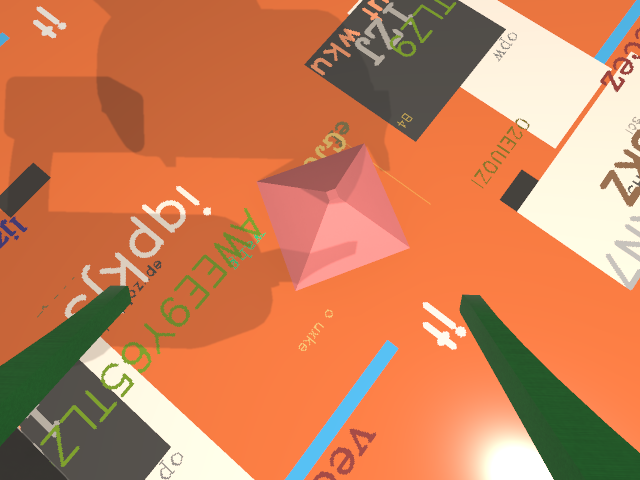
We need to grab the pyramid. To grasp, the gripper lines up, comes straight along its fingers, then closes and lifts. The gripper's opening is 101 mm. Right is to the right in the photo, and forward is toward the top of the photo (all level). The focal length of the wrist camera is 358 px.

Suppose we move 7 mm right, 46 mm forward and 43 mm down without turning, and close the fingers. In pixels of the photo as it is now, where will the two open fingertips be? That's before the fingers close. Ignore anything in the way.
(206, 195) and (431, 200)

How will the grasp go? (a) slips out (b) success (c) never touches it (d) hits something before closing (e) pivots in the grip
a

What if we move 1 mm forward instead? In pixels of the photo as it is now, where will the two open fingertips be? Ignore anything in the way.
(130, 290) and (460, 298)
